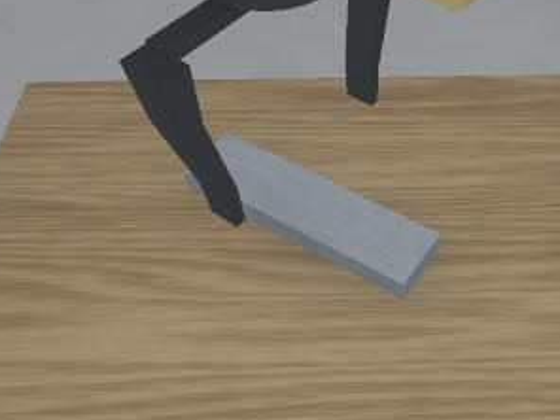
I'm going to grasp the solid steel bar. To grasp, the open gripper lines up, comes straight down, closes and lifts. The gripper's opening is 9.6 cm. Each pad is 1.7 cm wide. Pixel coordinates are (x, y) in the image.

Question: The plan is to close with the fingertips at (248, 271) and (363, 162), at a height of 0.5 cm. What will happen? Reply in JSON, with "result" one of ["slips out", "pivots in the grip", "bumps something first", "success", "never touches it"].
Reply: {"result": "success"}
